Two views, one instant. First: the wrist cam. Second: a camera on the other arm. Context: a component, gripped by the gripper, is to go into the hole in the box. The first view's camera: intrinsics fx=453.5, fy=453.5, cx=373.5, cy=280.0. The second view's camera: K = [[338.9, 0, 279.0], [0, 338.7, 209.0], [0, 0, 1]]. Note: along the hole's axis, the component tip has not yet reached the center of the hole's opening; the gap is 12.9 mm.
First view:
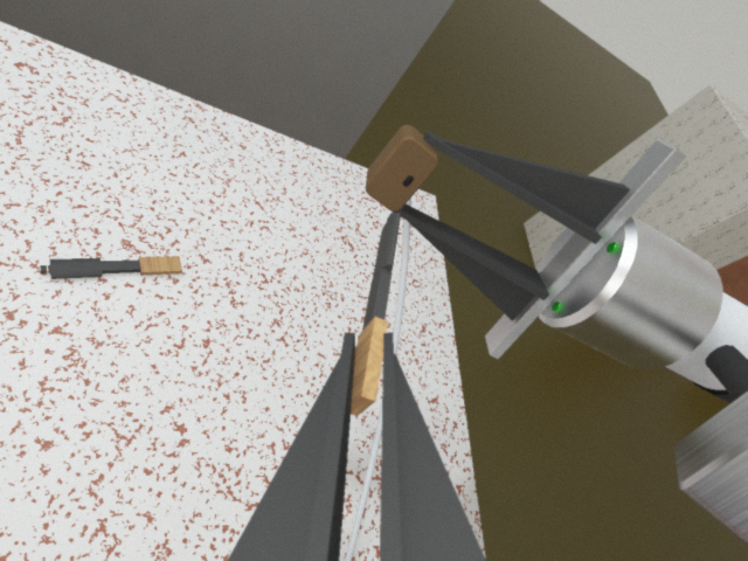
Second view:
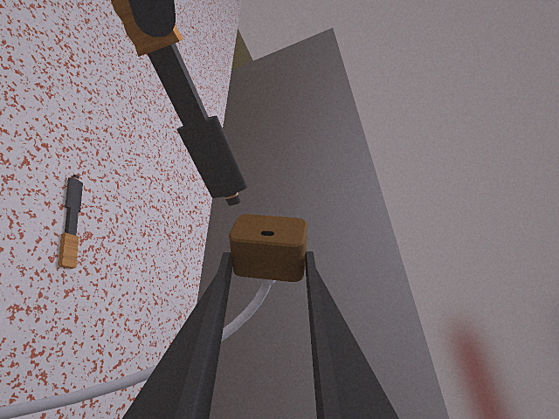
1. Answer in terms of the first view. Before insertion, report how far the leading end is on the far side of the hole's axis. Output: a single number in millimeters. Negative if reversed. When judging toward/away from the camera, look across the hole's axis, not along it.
+8.7

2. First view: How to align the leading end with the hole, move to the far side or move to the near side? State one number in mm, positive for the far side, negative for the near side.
-8.7
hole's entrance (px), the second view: x=267, y=233

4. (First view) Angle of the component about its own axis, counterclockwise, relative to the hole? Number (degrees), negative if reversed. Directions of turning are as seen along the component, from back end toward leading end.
+10
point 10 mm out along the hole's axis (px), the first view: x=409, y=190
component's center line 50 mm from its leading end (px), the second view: x=165, y=57
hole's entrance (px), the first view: x=408, y=181
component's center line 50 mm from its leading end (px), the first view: x=373, y=322
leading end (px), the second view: x=234, y=202
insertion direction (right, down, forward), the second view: [0.02, 0.83, 0.55]
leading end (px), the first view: x=392, y=216
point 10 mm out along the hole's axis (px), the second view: x=266, y=210

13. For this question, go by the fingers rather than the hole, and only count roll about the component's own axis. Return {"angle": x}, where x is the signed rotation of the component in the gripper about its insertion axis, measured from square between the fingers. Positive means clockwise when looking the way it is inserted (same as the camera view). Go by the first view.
{"angle": 28}

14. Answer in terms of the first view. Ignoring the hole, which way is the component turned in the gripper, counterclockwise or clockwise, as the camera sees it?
It's turned clockwise in the gripper.
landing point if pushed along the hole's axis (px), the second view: x=237, y=232

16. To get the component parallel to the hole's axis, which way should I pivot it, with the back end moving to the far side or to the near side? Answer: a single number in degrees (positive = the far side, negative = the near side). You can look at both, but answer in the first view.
-15

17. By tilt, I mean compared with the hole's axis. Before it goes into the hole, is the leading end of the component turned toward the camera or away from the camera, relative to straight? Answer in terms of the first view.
toward

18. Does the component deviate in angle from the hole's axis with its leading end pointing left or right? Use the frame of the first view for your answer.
right

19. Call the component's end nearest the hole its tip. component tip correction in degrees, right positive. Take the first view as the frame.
-8
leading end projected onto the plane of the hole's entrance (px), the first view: x=391, y=203
